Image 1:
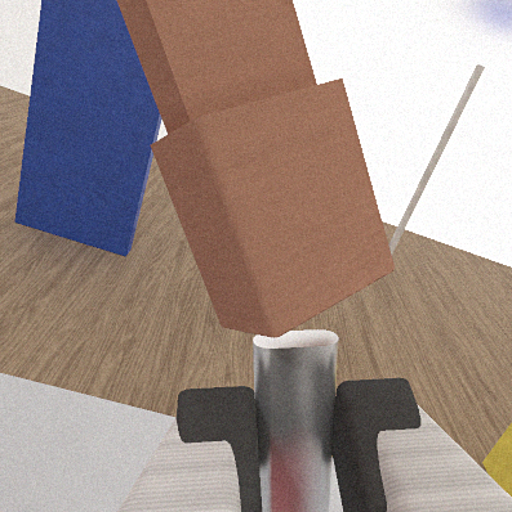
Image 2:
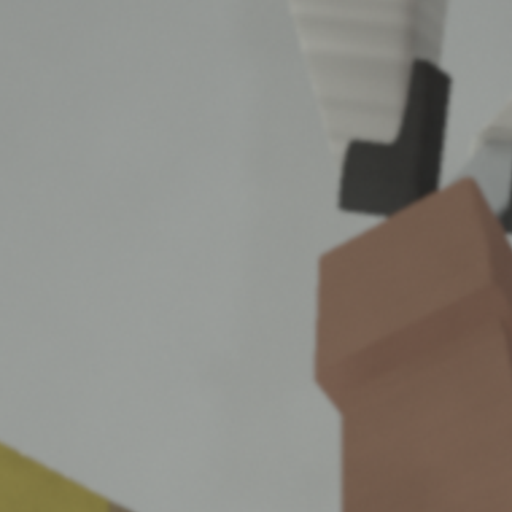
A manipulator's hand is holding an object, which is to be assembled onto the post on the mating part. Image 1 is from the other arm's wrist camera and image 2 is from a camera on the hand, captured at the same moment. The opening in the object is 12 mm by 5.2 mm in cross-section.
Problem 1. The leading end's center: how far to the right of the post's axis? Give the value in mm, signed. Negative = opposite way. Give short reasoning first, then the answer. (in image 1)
Leading end at [308, 298], post at [295, 338]
Gap along the axis ≈ 5.7 mm
Pushed straight on, it lands at [307, 338]
Its miss has a component of 11.4 px right
Scale that way ≈ 7.5 px/mm
Offset = 11.4 / 7.5 = 1.5 mm
=> +1.5
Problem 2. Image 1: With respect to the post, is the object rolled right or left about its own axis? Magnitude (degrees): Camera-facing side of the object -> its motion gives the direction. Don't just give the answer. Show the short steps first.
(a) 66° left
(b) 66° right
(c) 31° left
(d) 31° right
Across its leading end, its midline runs from [244, 333] to [362, 269]
Matched to the post, that would run from [234, 324] to [382, 273]
So it's rolled about 31° right
=> d
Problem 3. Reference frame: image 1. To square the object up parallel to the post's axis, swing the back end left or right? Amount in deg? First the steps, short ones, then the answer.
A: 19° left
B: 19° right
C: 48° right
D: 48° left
Leading end at [308, 298]
30 mm back along its center line: [227, 56]
If it were straight, that would be at [314, 36]
The difference has a component of 89.5 px left
At about 9.21 px/mm, that's 89.5 / 9.21 = 9.7 mm
Its back end leans asin(9.7 / 30) = 19° that way, so its leading end points right
=> B
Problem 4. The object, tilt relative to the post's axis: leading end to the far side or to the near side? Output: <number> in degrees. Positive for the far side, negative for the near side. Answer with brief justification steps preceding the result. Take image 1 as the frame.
If it were straight, the object would be seen about 67° from end-on
It's seen about 74° from end-on
Its back end leans 74 - 67 = 7° to the far side, so its leading end points to the near side
=> -7
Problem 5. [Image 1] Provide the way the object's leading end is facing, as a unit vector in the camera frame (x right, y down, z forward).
[0.32, 0.91, 0.28]
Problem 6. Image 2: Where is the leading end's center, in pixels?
[421, 262]
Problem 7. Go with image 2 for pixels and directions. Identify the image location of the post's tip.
[445, 249]
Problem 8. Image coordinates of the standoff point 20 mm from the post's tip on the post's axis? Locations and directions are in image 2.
[401, 307]
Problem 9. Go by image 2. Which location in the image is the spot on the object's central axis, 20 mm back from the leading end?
[431, 358]
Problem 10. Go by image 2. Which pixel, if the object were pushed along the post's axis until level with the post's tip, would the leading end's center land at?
[433, 247]
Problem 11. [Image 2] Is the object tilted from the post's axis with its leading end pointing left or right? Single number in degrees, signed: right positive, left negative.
-17
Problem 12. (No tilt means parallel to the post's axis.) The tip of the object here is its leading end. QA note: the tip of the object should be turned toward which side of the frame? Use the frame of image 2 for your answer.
Right
